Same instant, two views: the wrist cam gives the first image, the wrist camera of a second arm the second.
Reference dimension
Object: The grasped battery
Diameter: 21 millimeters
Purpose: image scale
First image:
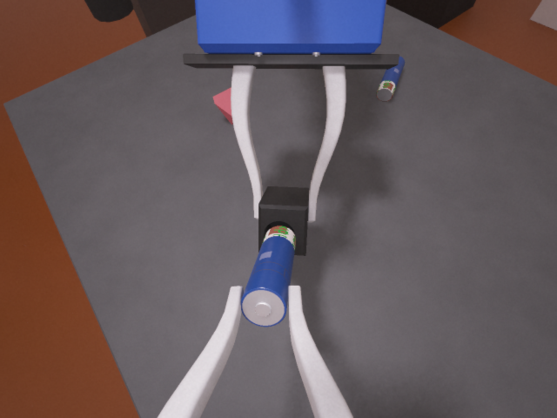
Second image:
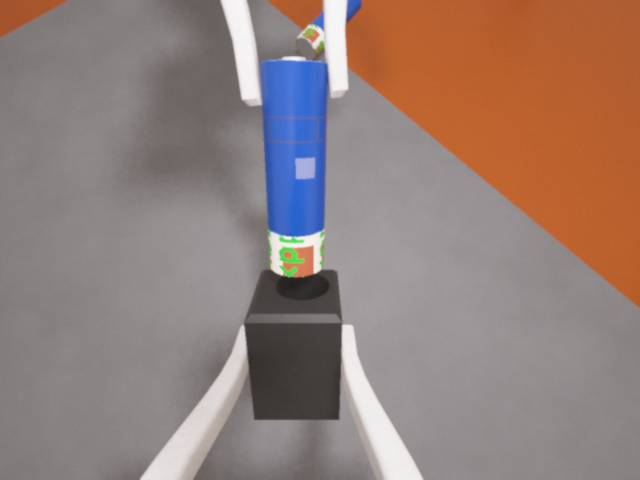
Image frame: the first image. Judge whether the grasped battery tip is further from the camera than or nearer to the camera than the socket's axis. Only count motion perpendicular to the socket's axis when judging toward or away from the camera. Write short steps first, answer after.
The first image: leading end at (280, 240), socket at (279, 235)
The second image: leading end at (296, 264), socket at (302, 285)
Let g be the gap along the axis, d the offset away from the first image's camera, and s the offset to the right in the first image
s ≈ 1.5 mm
In the first image it looks 2.6 mm out along the axis: 0.43 g + 0.9 d - 0.01 s = 2.6
In the second image it looks 8.1 mm out along the axis: 0.86 g + 0.49 d + 0.12 s = 8.1
Solving: g = 10.4 mm, d = -2.1 mm
Answer: Nearer
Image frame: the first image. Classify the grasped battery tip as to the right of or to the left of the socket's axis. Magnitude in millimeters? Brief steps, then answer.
Leading end at (280, 240), socket at (279, 235)
Gap along the axis ≈ 10.4 mm
Pushed straight in, it lands at (281, 233)
Its miss has a component of 2.1 px to the right
Scale that way ≈ 1.42 px/mm
Offset = 2.1 / 1.42 = 1.5 mm
Answer: 1.5 mm right
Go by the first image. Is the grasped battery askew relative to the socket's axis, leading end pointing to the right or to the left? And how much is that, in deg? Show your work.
Leading end at (280, 240)
50 mm back along its center line: (269, 282)
If it were straight, that would be at (271, 282)
The difference has a component of 1.4 px to the left
At about 1.97 px/mm, that's 1.4 / 1.97 = 0.7 mm
Its back end leans asin(0.7 / 50) = 1° that way, so its leading end points to the right
Answer: 1° right
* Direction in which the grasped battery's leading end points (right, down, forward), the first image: [0.12, -0.33, 0.94]
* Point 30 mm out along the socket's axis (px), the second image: (300, 215)
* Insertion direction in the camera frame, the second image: [0.00, 0.92, 0.39]
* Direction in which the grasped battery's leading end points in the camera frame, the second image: [-0.01, 0.92, 0.39]
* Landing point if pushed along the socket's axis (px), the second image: (297, 287)
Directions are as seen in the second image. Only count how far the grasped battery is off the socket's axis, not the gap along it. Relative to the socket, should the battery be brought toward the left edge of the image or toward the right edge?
It should be brought toward the right edge.
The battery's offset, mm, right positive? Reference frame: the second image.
-1.9 mm
